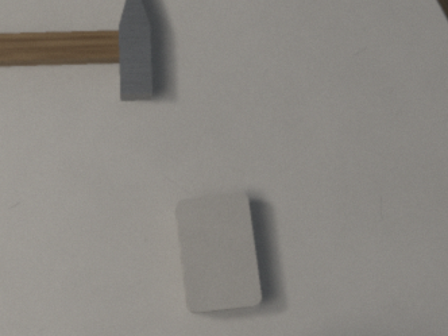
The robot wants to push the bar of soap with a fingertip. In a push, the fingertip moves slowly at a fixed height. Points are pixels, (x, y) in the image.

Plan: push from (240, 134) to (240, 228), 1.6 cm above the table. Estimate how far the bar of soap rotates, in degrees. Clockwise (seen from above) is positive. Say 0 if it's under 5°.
14
